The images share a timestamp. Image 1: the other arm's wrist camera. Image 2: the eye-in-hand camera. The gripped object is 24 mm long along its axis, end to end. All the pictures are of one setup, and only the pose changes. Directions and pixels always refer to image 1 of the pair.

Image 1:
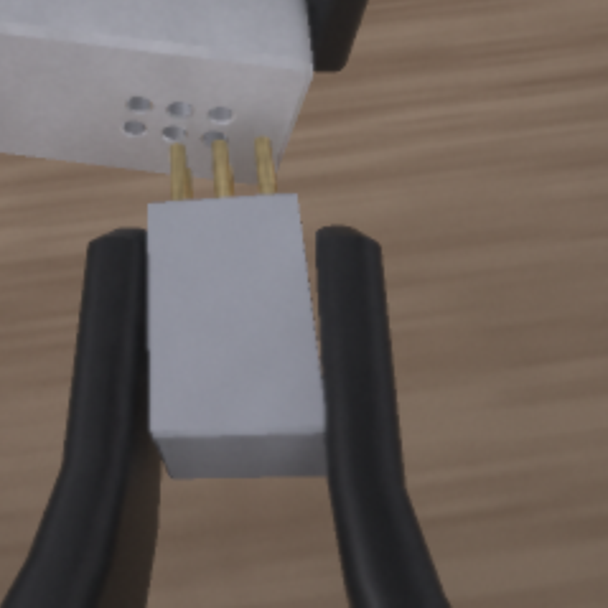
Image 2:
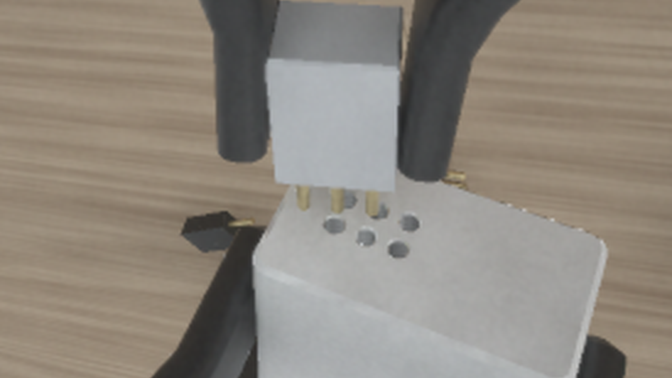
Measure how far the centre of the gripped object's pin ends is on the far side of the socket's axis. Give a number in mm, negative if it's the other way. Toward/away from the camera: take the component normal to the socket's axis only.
0.9
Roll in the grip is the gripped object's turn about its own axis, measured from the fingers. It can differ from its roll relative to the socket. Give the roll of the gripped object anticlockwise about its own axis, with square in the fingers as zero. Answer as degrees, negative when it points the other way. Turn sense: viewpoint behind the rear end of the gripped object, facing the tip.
-1.4
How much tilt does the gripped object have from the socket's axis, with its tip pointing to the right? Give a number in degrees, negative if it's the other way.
-2.6

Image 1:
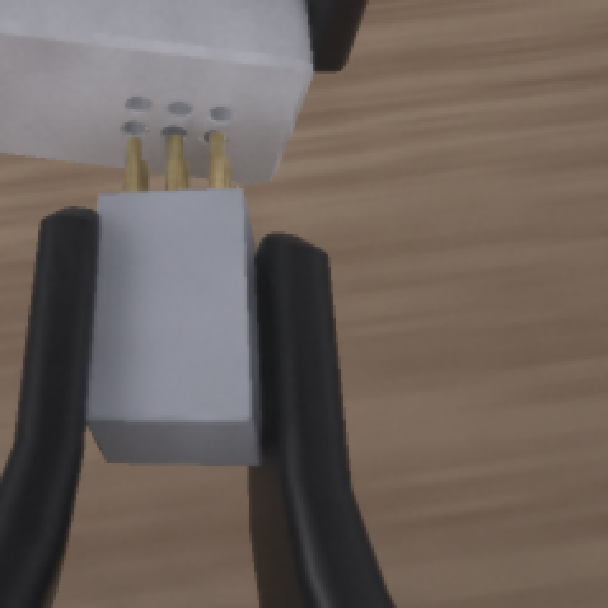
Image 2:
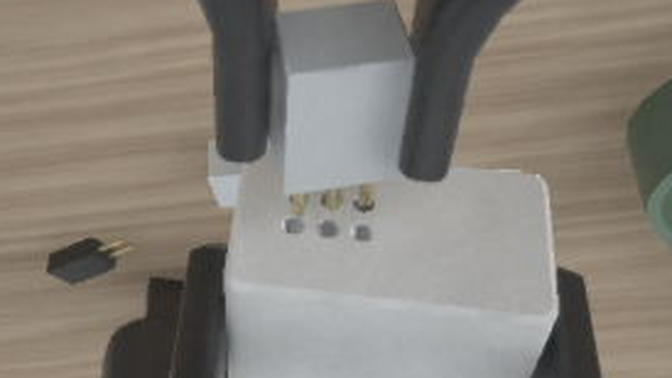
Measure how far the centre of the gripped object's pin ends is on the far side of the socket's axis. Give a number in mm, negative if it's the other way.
1.4
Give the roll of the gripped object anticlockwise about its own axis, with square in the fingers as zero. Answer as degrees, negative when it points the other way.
17.7
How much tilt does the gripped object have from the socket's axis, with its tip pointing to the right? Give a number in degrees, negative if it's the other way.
0.0

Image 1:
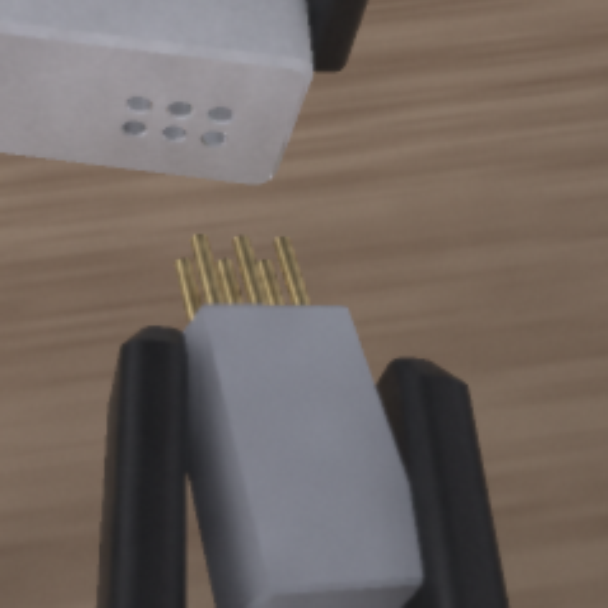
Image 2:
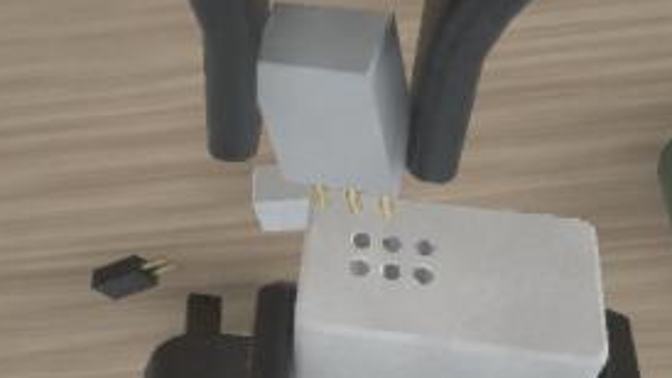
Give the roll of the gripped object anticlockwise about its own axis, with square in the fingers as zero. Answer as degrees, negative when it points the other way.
-12.8
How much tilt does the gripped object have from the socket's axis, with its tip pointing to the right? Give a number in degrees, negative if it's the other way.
-13.1
